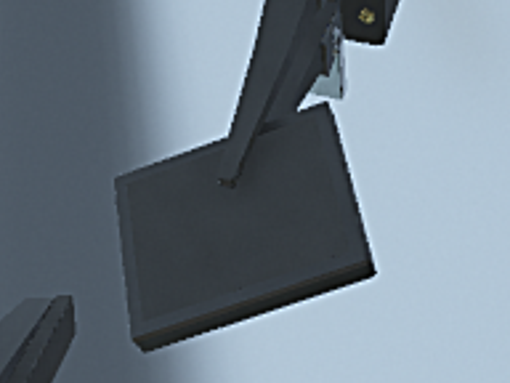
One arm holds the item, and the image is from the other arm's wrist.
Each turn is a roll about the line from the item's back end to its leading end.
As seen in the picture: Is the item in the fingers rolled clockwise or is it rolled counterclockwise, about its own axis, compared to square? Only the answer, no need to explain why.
counterclockwise

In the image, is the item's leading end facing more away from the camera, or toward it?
toward
